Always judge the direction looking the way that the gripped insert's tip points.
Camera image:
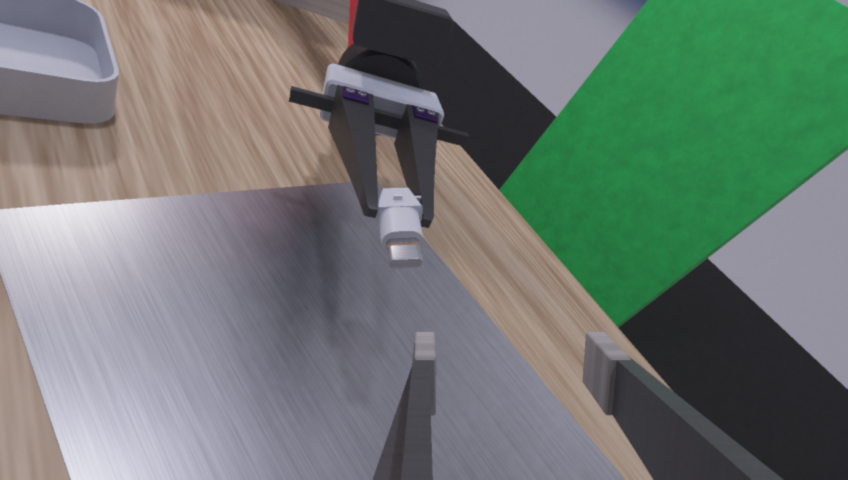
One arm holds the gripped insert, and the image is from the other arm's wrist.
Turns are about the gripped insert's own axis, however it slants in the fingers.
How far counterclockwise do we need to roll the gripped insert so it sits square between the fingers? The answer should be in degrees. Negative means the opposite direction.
16

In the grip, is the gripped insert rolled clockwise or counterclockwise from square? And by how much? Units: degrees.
Clockwise, 16 degrees

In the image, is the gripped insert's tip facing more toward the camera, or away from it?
Toward
